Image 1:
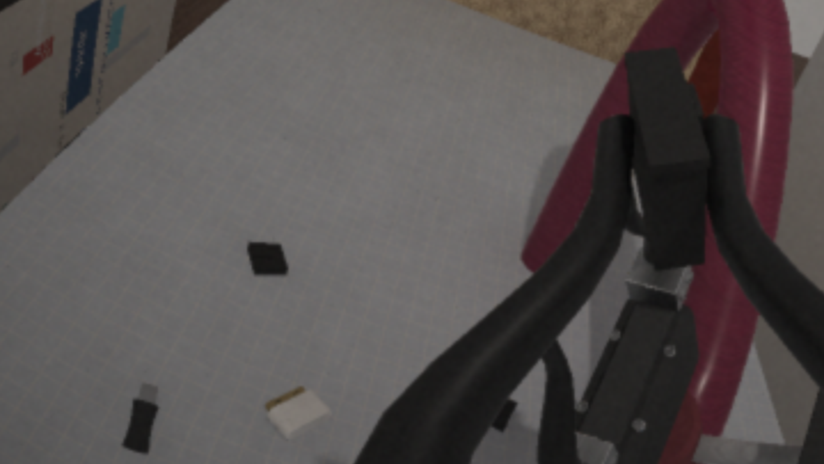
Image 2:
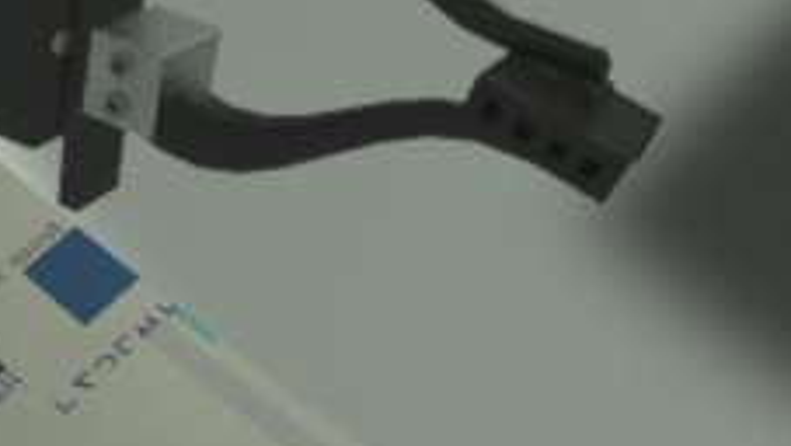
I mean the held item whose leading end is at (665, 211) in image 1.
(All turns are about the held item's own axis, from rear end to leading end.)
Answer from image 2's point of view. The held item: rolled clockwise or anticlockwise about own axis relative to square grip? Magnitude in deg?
Clockwise, 10°

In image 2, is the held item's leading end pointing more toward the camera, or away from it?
Toward

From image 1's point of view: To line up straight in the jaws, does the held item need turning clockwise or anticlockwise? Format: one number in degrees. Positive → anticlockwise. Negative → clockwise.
-10

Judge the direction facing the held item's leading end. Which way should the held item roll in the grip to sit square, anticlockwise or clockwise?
Anticlockwise
